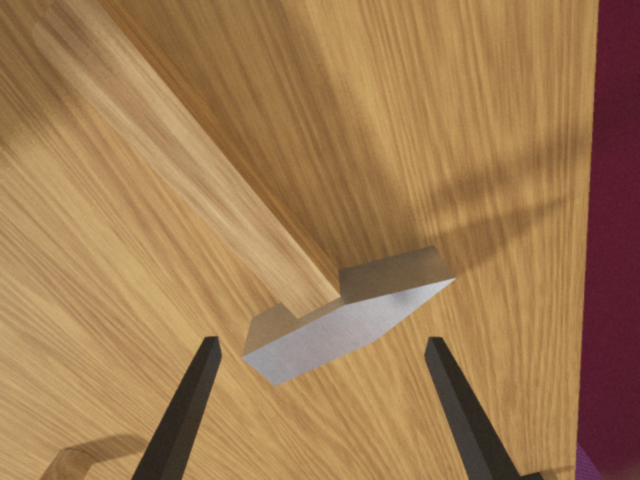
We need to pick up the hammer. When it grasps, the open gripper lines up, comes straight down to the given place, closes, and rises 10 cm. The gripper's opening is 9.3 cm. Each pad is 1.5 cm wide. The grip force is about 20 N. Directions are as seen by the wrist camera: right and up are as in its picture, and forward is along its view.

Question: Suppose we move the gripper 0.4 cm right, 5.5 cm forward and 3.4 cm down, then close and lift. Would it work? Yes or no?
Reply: No

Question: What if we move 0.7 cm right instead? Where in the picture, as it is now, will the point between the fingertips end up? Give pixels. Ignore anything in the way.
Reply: (339, 345)

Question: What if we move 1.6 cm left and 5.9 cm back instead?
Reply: (263, 429)

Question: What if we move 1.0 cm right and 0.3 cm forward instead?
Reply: (345, 343)

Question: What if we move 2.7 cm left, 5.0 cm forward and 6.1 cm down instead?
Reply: (278, 416)
